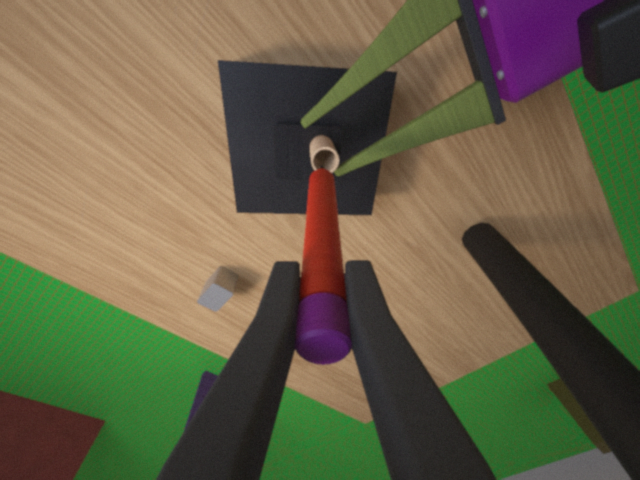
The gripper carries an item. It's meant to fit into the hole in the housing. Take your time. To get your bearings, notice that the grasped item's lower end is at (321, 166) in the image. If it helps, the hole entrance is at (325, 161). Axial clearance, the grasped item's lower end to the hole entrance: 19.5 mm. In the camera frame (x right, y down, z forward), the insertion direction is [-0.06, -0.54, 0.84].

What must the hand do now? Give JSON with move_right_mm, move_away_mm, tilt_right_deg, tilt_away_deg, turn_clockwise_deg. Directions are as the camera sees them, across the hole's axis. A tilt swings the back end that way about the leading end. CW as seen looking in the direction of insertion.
{"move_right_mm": 3.3, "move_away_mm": 3.1, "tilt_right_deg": 4, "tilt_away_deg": -1, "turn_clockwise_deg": 0}
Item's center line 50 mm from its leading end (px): (321, 197)
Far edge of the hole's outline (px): (327, 172)
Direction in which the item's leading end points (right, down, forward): [0.00, -0.57, 0.82]
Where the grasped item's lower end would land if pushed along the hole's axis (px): (319, 158)
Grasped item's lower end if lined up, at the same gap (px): (327, 169)
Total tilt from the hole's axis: 4 degrees
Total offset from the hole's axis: 4.5 mm
